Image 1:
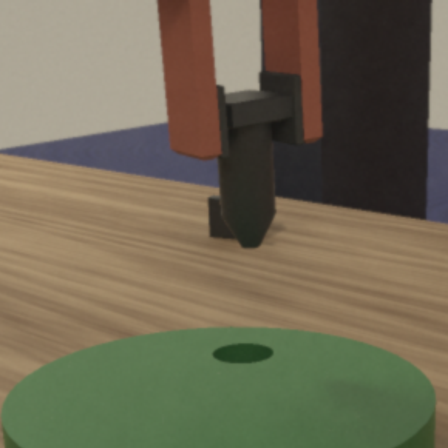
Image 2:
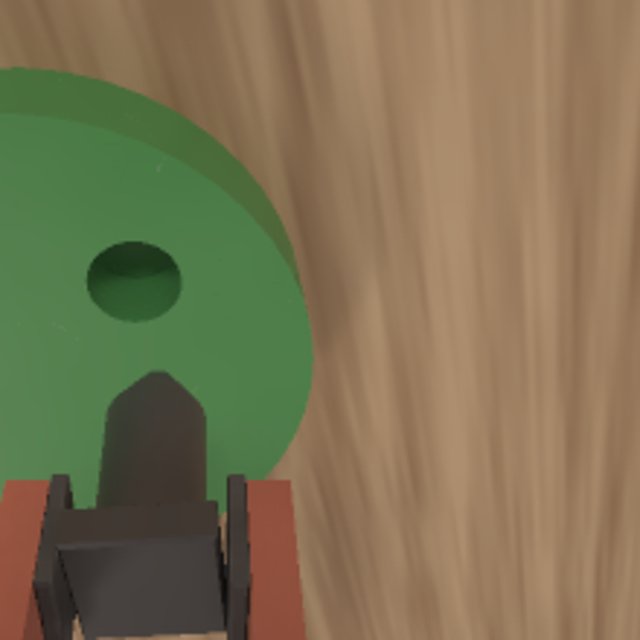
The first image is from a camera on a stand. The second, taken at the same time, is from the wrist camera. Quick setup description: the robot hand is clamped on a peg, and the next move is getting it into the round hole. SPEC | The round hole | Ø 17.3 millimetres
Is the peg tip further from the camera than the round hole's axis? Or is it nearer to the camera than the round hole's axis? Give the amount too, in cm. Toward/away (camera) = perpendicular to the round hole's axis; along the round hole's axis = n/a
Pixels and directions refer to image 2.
0.14 cm nearer

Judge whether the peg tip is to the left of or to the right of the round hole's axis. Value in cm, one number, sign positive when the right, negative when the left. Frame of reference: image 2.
0.42

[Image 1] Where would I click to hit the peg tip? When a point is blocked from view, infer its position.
(250, 246)

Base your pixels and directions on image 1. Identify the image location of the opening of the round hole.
(243, 353)

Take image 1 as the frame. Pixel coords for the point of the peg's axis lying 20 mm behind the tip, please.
(246, 174)

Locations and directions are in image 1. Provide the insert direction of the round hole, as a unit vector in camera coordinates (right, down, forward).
[0.04, 0.94, 0.34]

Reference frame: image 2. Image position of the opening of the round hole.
(134, 283)

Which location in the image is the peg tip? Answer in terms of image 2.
(158, 383)

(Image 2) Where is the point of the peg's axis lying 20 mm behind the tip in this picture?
(153, 474)

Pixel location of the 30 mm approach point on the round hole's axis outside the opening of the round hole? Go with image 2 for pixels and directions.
(131, 390)

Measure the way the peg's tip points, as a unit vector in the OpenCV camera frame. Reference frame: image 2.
[0.00, -0.68, 0.73]

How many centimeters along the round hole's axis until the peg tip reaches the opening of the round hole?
2.99 cm

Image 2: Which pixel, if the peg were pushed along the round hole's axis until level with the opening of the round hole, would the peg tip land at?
(157, 277)

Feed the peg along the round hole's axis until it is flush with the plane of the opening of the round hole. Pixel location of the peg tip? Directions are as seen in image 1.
(253, 349)

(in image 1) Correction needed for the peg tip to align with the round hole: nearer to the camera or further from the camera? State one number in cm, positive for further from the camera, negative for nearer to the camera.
-0.32

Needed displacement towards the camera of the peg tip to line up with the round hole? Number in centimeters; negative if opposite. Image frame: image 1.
0.32
